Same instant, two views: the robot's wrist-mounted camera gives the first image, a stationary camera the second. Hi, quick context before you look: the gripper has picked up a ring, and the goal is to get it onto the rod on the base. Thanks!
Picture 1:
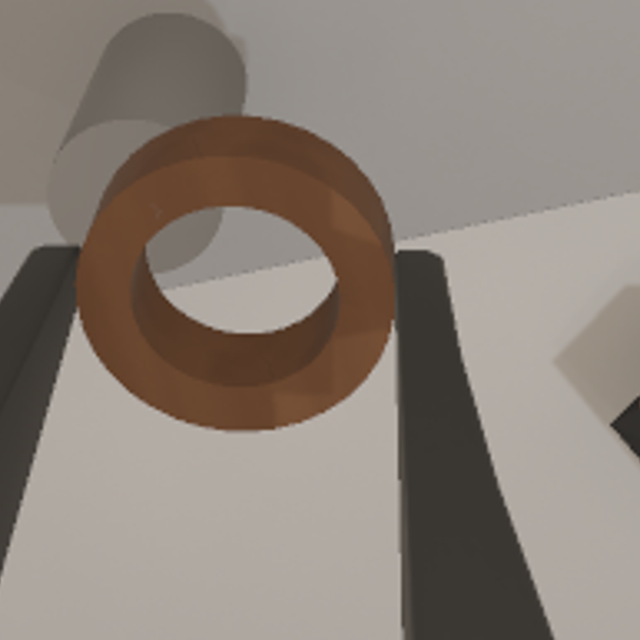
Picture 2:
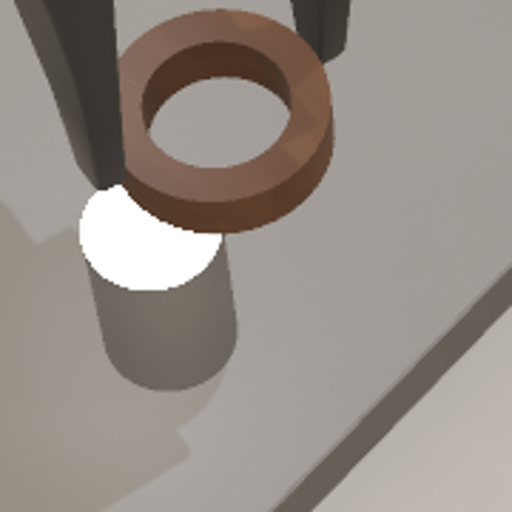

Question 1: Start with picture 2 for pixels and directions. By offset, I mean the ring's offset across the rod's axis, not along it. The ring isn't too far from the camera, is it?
Yes, it is.
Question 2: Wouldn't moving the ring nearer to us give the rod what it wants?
Yes
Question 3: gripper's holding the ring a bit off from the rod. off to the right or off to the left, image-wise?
to the right
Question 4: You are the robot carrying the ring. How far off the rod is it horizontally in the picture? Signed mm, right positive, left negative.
+8.4 mm
